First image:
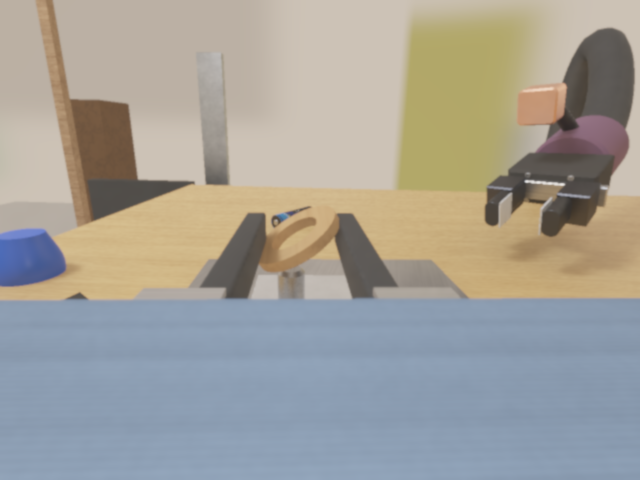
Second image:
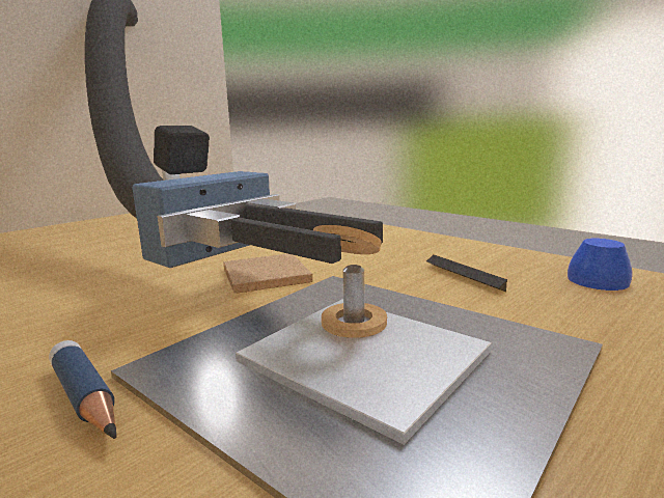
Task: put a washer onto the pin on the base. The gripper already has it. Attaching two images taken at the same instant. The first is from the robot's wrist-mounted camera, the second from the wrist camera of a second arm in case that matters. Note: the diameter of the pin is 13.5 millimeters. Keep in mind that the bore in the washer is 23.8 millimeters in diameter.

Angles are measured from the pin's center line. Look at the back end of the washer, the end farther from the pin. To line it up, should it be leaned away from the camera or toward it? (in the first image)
Away
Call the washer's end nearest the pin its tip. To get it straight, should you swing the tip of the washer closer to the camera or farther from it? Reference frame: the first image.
closer
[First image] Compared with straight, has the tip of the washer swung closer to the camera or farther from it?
farther
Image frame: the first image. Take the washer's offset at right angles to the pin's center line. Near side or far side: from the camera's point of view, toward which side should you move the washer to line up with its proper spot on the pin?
Far side
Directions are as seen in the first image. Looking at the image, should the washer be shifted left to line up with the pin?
Yes
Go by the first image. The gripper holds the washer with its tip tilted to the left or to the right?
The tip is tilted to the right.
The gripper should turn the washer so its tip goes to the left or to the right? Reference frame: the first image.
So the tip goes to the left.
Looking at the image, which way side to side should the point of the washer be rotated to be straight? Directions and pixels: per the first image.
Left
